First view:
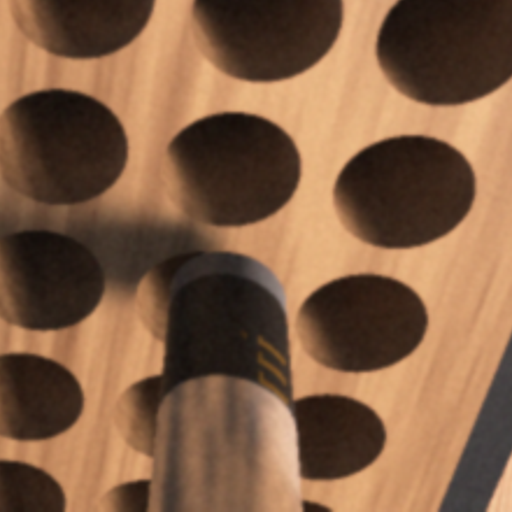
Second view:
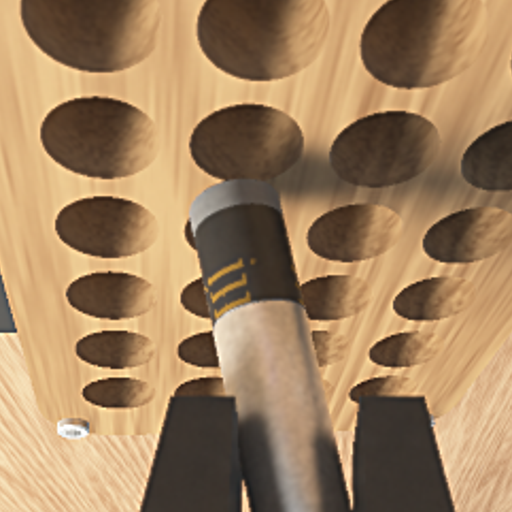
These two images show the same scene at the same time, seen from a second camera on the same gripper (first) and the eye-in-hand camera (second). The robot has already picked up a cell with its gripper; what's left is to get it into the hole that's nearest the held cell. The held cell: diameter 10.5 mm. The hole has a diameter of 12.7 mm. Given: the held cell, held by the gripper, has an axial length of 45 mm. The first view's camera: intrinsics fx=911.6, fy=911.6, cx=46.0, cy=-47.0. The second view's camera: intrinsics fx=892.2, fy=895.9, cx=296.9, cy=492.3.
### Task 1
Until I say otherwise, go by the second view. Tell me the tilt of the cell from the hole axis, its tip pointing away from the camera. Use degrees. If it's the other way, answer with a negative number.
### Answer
-3.8
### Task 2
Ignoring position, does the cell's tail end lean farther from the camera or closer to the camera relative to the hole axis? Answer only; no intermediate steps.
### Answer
Farther
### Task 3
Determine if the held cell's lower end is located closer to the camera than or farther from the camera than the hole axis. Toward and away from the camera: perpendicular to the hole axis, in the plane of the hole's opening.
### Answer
Farther
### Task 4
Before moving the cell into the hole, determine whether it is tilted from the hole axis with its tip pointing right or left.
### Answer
Left
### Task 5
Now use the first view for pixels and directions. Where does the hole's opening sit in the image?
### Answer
(200, 303)
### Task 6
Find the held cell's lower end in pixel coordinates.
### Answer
(227, 296)
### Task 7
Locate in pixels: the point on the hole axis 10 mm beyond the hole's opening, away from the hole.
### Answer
(210, 387)
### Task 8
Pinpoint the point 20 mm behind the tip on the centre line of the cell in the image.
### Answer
(225, 484)
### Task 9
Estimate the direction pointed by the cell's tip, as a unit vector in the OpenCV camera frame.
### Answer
[0.19, -0.32, 0.93]
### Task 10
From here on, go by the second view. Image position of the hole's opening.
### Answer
(246, 145)
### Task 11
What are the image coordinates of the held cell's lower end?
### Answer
(233, 204)
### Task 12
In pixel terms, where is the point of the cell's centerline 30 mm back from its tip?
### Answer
(287, 449)
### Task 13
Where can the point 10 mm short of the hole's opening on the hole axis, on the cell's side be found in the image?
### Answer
(252, 222)
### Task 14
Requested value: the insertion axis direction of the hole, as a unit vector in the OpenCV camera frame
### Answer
[-0.08, -0.94, 0.32]
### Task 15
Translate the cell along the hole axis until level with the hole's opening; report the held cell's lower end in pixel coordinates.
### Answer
(231, 174)
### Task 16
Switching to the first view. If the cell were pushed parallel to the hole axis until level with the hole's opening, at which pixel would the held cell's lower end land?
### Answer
(222, 265)
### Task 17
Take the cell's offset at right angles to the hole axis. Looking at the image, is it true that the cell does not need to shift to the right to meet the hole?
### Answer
Yes
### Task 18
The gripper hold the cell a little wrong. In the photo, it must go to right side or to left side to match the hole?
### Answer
Left side
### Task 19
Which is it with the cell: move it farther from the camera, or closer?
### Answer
Move it farther from the camera, 4.4 mm.
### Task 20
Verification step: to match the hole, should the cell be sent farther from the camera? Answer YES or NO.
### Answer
YES
